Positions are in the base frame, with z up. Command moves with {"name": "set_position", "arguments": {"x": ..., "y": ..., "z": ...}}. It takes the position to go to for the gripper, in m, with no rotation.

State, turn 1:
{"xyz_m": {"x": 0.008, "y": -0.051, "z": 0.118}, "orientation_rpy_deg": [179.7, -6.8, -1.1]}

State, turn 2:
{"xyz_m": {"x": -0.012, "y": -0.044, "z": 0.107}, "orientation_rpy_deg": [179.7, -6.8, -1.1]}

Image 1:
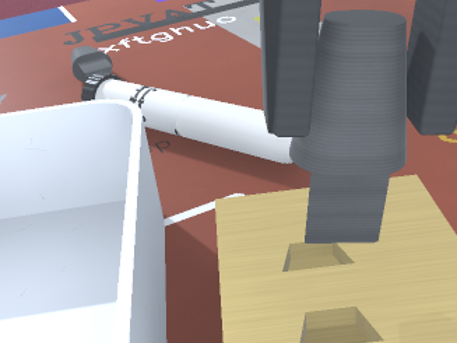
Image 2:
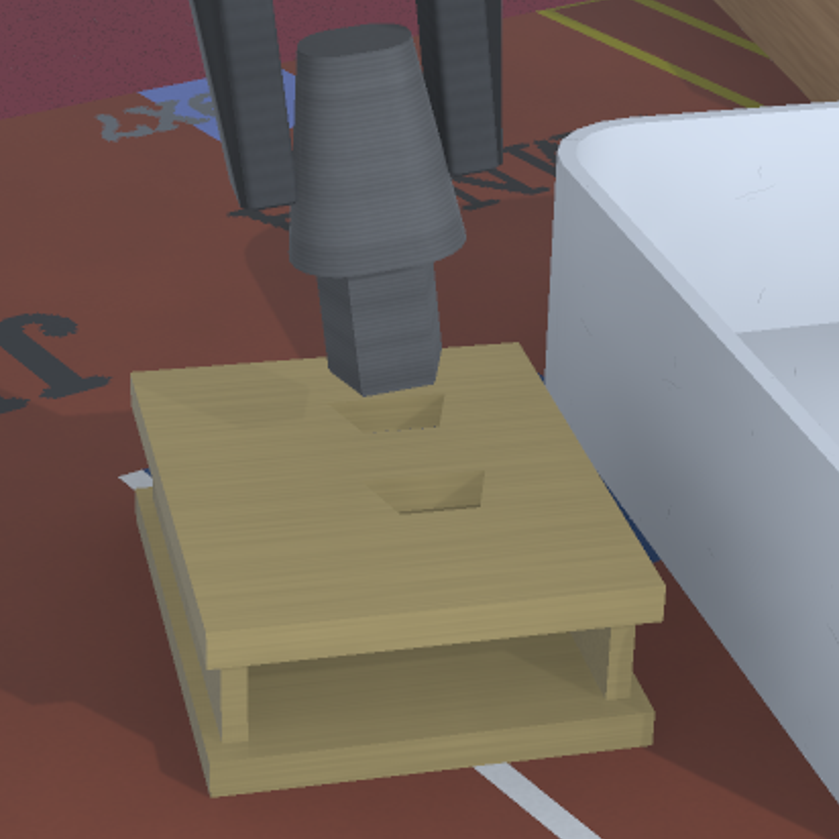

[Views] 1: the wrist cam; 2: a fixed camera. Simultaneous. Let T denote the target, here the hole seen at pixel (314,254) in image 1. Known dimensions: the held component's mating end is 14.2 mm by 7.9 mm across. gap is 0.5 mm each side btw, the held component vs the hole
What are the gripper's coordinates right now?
{"x": -0.012, "y": -0.044, "z": 0.107}
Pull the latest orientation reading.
[179.7, -6.8, -1.1]
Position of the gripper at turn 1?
{"x": 0.008, "y": -0.051, "z": 0.118}
